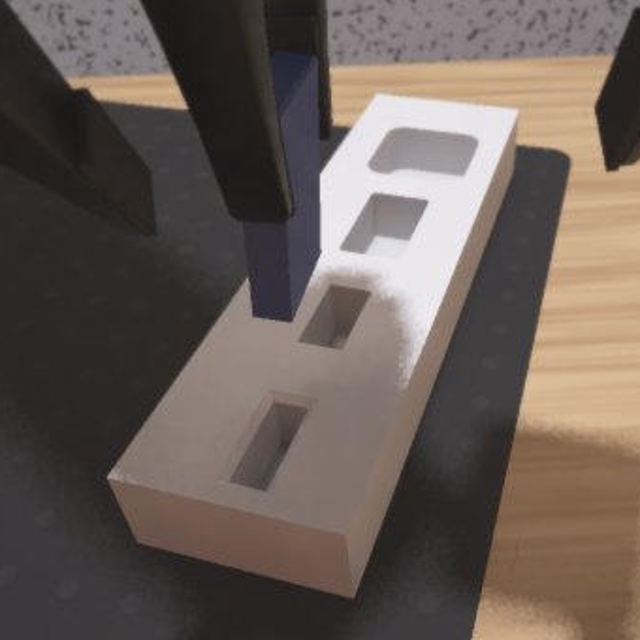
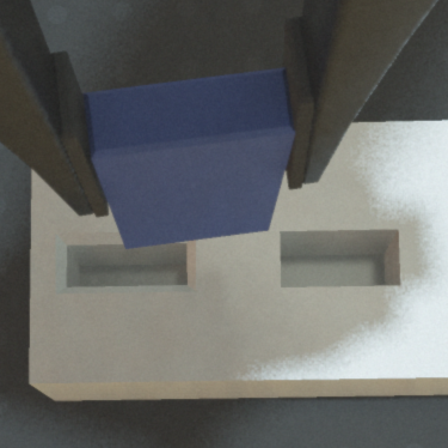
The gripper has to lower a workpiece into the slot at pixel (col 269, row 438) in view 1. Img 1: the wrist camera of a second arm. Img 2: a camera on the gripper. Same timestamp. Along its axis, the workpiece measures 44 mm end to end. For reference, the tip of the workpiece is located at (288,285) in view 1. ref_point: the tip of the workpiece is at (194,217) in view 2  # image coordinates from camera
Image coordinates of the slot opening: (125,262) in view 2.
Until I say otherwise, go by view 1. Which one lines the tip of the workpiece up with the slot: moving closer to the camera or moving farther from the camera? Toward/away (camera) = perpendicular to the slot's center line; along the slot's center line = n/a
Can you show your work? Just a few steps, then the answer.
View 1: leading end at (288,285), slot at (269,438)
View 2: leading end at (194,217), slot at (125,262)
Let g be the gap along the axis, d the offset away from view 1's camera, and s the offset to the right in view 1
s ≈ 10.3 mm
In view 1 it looks 31.2 mm out along the axis: 0.68 g + 0.74 d - 0.03 s = 31.2
In view 2 it looks 14.1 mm across the axis (right is positive): 0.99 d + 0.13 s = 14.1
Solving: g = 32.3 mm, d = 12.9 mm
Final answer: closer

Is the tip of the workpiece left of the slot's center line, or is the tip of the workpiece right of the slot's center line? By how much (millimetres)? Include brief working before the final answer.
Leading end at (288,285), slot at (269,438)
Gap along the axis ≈ 32.6 mm
Pushed straight in, it lands at (305,392)
Its miss has a component of 43.5 px right
Scale that way ≈ 4.21 px/mm
Offset = 43.5 / 4.21 = 10.3 mm
Final answer: right, 10.3 mm

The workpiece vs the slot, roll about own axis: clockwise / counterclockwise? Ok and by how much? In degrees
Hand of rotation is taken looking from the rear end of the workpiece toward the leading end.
counterclockwise, 7°

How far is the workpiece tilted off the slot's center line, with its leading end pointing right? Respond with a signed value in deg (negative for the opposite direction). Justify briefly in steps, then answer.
Leading end at (288,285)
30 mm back along its center line: (281,155)
If it were straight, that would be at (269,155)
The difference has a component of 11.9 px right
At about 5.38 px/mm, that's 11.9 / 5.38 = 2.2 mm
Its rear end leans asin(2.2 / 30) = 4° that way, so its leading end points left
Final answer: -4
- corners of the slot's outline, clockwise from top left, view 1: (272,395), (308,402), (265,486), (226,476)
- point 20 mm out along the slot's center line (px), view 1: (255,376)
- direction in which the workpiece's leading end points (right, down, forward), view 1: [-0.05, 0.69, 0.72]
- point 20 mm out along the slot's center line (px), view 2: (112,230)
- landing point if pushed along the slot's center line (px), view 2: (200,272)
